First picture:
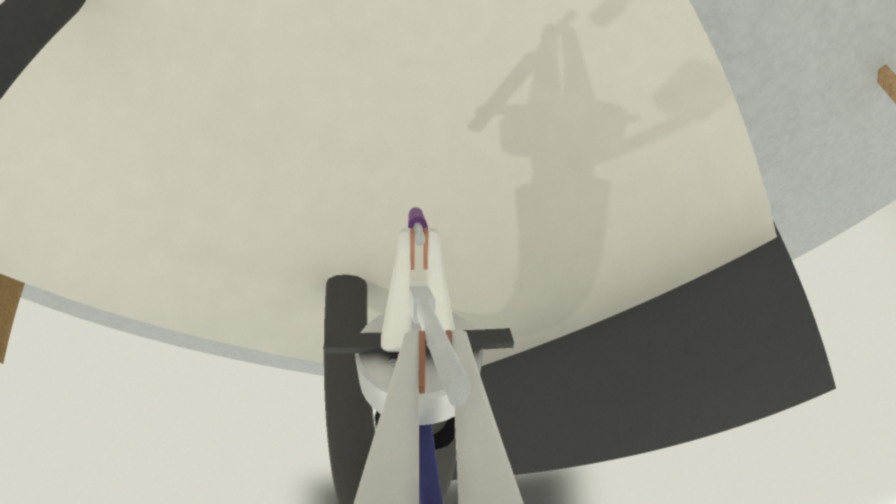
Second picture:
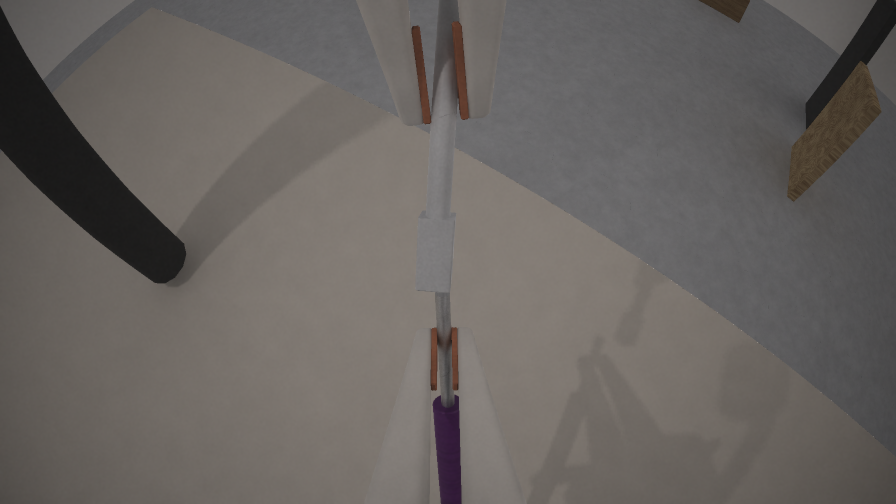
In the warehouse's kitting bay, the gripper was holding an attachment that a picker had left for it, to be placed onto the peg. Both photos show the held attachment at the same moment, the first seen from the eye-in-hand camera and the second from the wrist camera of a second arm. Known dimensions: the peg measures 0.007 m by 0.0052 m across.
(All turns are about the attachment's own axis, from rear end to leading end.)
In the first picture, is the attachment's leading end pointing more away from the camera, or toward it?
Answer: away
